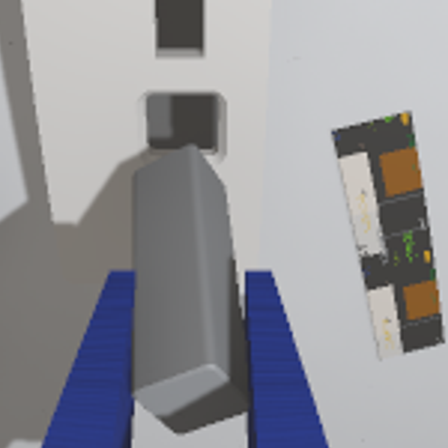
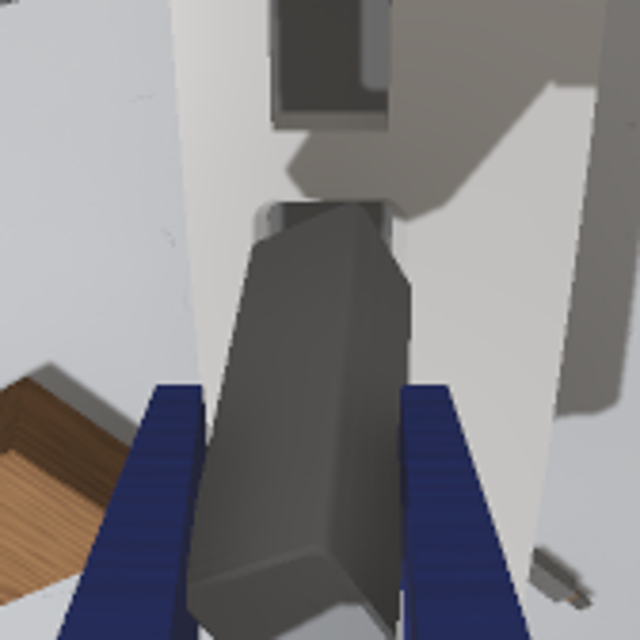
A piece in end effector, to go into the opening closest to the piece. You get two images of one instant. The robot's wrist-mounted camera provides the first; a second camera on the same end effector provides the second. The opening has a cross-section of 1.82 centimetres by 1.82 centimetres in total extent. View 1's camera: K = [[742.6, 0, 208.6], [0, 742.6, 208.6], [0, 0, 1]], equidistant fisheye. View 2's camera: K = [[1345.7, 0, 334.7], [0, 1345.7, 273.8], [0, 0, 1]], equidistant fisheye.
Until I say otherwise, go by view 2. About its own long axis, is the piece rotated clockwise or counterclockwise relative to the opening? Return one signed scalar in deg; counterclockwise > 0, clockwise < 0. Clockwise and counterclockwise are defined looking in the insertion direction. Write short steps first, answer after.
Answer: Across its tip, its midline runs from (281, 289) to (384, 247)
Matched to the opening, that would run from (273, 266) to (391, 271)
So it's rolled about 29° counterclockwise
Final answer: 29
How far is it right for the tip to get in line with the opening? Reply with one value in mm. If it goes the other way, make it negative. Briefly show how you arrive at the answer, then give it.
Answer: Tip at (332, 268), opening at (330, 260)
Gap along the axis ≈ 11.4 mm
Pushed straight in, it lands at (332, 220)
Its miss has a component of 1.9 px right
Scale that way ≈ 6.92 px/mm
Offset = 1.9 / 6.92 = 0.3 mm
Final answer: -0.3
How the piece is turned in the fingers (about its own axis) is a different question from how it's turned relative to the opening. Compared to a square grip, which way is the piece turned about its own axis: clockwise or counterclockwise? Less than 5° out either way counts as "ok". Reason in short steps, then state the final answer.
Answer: Across its tip, its midline runs from (281, 289) to (384, 247)
Square in the fingers, that would run from (273, 266) to (391, 271)
So it's rolled about 28° counterclockwise
Final answer: counterclockwise
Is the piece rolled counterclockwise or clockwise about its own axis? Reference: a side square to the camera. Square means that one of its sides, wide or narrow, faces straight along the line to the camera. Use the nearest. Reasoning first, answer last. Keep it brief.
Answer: Across its tip, its midline runs from (281, 289) to (384, 247)
Square to the camera, that would run from (273, 261) to (390, 276)
So it's rolled about 34° counterclockwise
Final answer: counterclockwise
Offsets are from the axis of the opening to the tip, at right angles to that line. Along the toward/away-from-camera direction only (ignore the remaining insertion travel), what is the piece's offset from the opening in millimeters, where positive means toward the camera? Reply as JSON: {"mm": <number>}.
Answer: {"mm": 7.2}
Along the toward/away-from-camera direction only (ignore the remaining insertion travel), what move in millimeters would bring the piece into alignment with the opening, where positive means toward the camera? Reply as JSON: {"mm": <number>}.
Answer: {"mm": -7.2}
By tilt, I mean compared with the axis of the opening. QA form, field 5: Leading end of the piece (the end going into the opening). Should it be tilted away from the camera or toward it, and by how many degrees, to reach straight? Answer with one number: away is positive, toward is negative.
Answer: -4°
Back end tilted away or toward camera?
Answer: toward
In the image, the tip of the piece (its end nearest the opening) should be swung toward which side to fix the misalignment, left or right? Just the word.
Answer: left
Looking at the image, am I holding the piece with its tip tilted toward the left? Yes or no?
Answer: No
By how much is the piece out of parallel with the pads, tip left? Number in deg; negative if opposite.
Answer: -4
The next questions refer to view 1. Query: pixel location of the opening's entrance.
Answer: (182, 129)
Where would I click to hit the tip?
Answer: (180, 180)
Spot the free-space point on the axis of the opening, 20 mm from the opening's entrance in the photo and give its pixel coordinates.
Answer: (179, 176)
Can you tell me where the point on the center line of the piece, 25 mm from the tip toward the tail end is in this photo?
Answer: (184, 253)
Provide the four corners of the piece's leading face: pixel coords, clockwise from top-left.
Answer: (134, 171), (192, 143), (224, 188), (168, 214)
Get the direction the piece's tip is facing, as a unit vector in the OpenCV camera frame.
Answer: [-0.07, -0.66, 0.75]
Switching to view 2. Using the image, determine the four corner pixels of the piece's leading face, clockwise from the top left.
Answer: (252, 245), (356, 201), (411, 291), (309, 332)
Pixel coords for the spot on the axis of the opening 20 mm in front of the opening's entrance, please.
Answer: (329, 350)
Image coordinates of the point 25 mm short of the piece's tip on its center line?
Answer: (318, 382)
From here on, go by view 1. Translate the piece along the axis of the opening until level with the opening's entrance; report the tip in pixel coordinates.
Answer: (181, 154)
